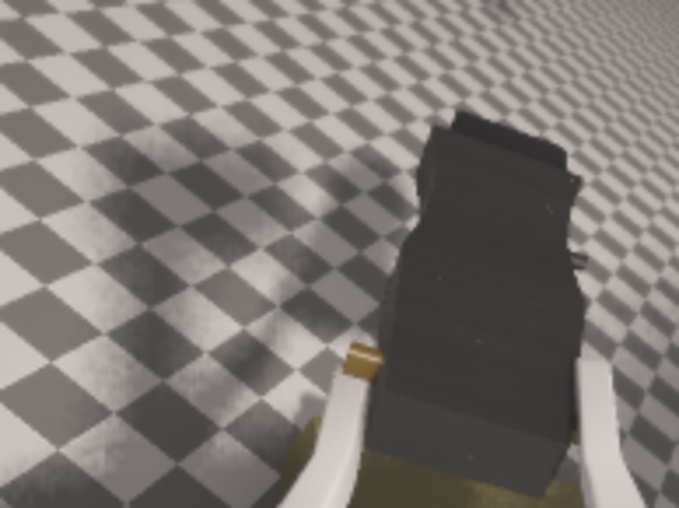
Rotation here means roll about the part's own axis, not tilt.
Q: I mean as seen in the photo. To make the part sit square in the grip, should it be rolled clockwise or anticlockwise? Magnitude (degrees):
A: Anticlockwise, 20°
